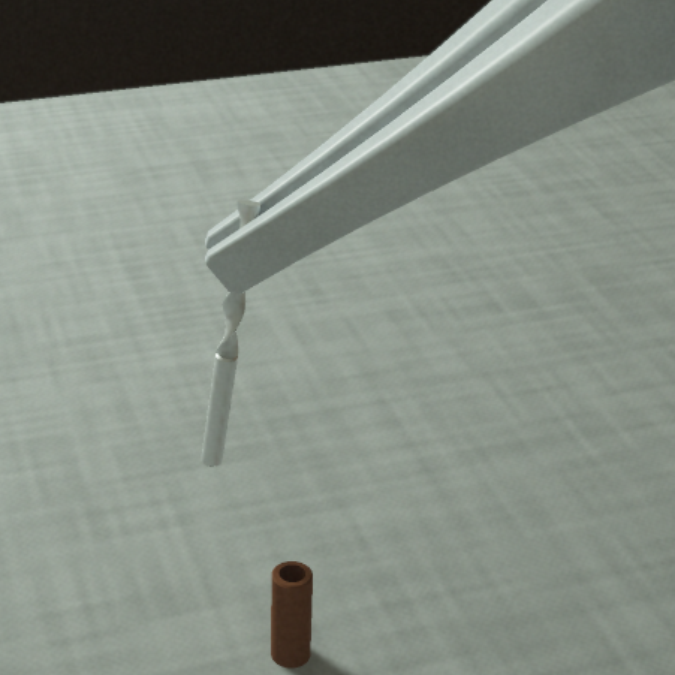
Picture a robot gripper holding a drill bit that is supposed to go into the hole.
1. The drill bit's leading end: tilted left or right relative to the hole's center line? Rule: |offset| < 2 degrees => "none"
left

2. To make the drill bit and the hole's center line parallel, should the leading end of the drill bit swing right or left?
right

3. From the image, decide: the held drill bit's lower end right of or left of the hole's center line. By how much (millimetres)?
left, 16.9 mm

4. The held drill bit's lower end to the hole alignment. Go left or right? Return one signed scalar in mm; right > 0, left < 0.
16.9

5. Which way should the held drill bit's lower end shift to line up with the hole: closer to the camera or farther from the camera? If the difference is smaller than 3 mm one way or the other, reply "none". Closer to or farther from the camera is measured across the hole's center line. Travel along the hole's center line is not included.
closer

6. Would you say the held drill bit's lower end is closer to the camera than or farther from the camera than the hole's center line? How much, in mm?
farther, 17.9 mm
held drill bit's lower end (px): (211, 461)
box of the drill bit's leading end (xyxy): [202, 456, 219, 466]
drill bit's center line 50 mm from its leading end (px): (241, 256)
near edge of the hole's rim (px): (292, 582)
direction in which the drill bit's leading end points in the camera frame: [-0.13, 0.78, 0.61]

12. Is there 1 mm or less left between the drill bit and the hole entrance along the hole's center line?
no
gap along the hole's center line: 15.7 mm
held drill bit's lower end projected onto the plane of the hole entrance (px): (212, 519)
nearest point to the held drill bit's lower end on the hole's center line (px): (293, 514)
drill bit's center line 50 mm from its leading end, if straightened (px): (206, 251)
